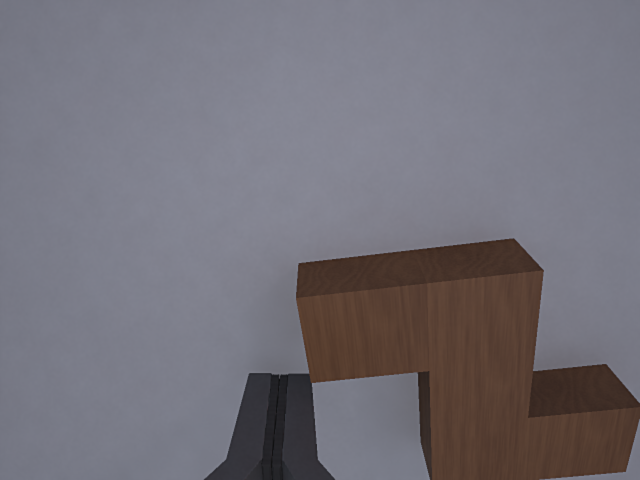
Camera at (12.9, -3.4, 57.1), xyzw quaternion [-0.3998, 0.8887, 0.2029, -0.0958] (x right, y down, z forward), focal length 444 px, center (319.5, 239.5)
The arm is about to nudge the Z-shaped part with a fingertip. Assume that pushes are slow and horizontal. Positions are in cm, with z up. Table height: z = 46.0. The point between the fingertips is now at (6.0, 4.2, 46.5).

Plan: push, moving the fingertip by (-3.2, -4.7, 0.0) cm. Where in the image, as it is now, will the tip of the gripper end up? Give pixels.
(462, 366)

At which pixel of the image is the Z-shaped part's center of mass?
(470, 372)

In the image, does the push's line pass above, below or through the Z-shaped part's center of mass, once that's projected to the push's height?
Through it

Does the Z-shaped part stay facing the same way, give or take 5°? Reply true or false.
true
